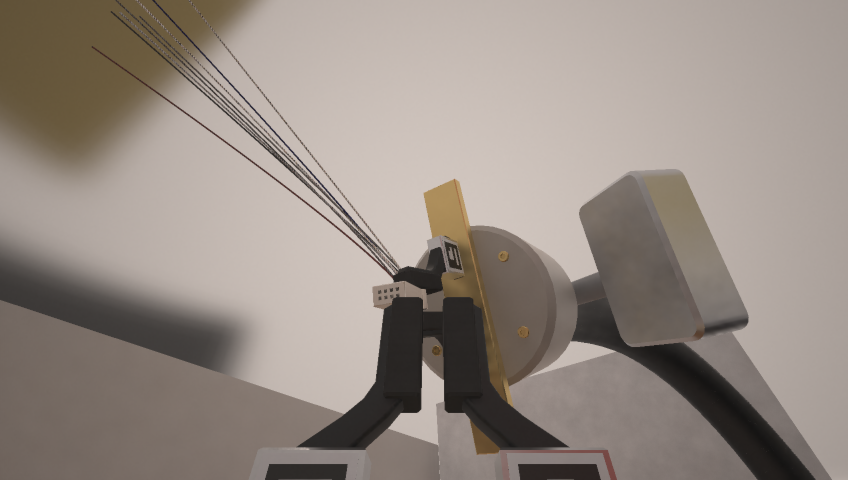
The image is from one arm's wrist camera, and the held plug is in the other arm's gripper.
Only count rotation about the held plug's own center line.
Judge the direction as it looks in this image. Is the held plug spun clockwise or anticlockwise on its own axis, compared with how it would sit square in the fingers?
clockwise
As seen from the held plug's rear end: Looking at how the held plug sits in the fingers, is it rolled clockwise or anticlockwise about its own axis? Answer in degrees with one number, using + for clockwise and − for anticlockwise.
-5
